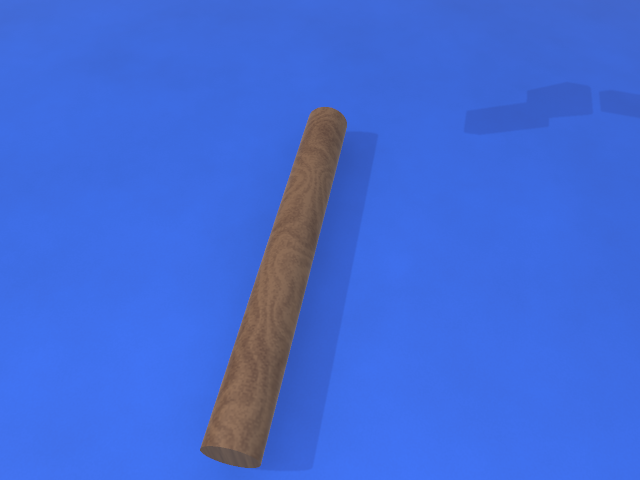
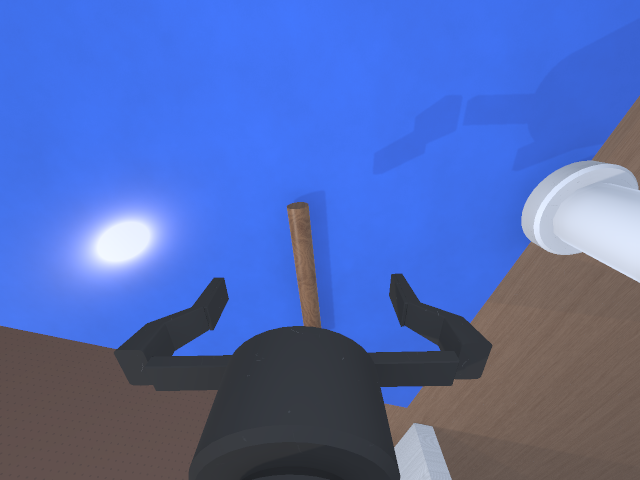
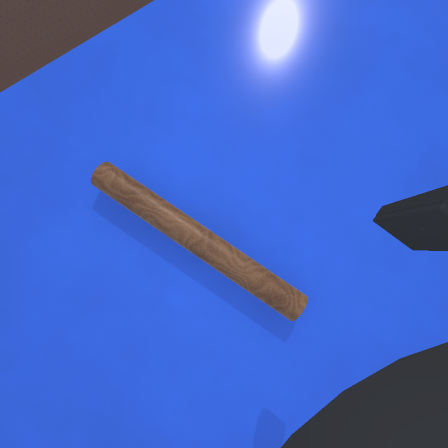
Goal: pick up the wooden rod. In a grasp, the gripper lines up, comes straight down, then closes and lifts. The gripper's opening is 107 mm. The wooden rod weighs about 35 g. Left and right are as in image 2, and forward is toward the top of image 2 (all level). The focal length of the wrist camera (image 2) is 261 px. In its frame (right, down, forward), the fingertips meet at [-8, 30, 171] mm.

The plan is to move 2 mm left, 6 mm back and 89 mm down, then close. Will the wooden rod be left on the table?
Yes

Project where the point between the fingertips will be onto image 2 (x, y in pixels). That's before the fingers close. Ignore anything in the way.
[309, 237]

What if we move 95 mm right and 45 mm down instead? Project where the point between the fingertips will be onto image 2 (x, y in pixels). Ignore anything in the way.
[427, 252]

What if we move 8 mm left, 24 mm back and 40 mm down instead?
[301, 280]
